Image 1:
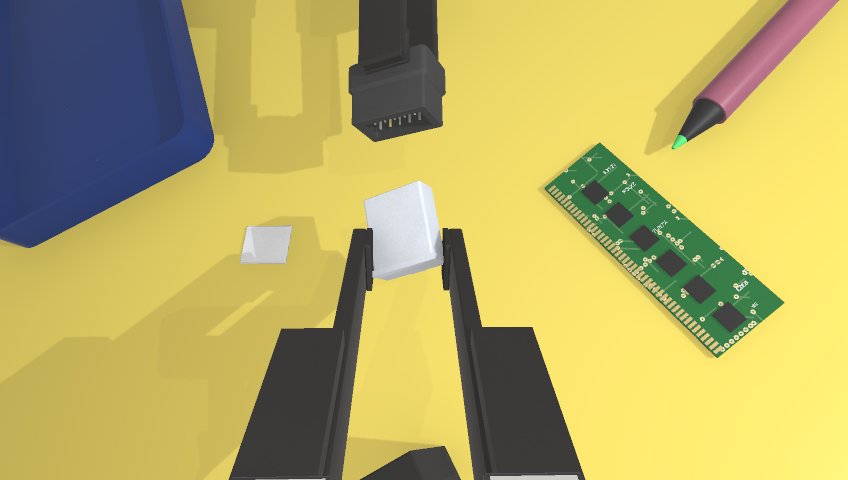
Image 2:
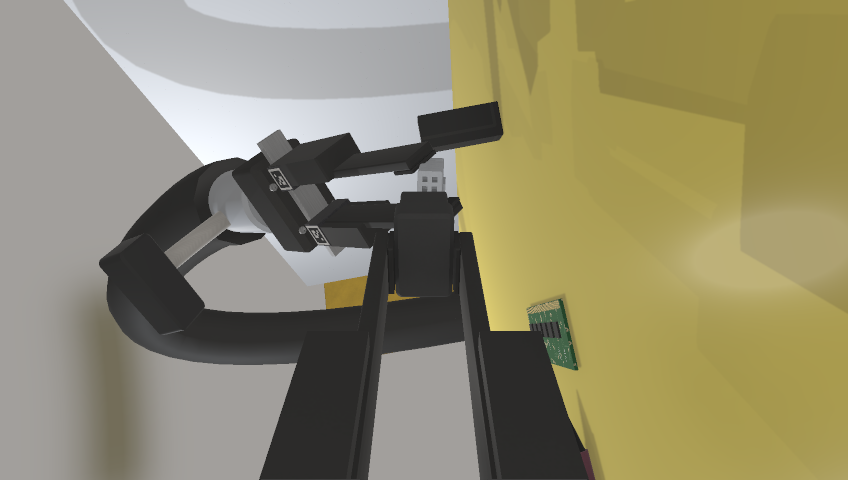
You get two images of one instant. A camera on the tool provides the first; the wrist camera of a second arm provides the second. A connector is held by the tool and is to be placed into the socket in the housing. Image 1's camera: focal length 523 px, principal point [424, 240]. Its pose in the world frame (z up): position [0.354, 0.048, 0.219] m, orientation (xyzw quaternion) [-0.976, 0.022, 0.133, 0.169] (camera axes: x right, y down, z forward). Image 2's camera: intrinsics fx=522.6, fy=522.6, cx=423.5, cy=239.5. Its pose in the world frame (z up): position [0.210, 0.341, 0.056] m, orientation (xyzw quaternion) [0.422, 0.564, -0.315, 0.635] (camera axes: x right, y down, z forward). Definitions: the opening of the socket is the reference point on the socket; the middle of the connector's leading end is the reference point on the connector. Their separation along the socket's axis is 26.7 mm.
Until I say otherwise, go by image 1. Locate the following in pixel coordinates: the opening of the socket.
[397, 125]

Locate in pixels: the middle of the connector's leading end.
[397, 194]

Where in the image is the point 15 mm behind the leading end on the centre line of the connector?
[403, 232]

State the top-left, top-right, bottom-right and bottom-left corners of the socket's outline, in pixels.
[362, 126], [420, 111], [432, 124], [376, 138]

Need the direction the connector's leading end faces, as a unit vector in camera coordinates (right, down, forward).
[-0.17, -0.95, 0.28]

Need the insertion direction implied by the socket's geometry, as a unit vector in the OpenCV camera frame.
[-0.02, -0.96, 0.27]

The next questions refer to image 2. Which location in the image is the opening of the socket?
[423, 227]

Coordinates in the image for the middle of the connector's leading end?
[429, 198]

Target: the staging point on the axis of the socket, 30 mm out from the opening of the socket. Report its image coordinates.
[423, 198]

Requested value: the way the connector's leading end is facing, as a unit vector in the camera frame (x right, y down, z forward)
[-0.05, 0.32, -0.95]

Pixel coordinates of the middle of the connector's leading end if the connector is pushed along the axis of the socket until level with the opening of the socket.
[429, 224]

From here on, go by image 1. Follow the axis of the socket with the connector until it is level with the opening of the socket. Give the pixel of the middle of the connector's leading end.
[397, 128]

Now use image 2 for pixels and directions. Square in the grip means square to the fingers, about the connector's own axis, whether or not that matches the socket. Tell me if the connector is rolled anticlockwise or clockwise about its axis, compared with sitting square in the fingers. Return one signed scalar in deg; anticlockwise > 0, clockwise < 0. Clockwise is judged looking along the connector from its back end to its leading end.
28

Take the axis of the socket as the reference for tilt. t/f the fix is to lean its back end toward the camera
true

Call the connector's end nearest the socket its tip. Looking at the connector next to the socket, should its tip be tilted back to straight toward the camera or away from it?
Its tip should be tilted back away from the camera.

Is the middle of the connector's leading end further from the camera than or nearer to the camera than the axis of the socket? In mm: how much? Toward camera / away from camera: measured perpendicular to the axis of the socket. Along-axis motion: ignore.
1.3 mm nearer

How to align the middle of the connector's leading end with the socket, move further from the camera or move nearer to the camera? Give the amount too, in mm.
1.3 mm further

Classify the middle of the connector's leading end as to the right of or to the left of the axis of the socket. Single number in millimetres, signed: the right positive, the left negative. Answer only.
2.3

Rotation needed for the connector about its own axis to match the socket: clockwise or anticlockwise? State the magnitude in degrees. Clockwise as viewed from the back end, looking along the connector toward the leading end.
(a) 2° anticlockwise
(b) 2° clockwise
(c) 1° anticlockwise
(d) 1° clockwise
b

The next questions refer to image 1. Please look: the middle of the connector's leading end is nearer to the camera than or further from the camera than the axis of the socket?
Further

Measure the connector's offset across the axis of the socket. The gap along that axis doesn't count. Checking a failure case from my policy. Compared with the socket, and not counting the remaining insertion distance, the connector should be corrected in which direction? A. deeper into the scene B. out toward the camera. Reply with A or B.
B
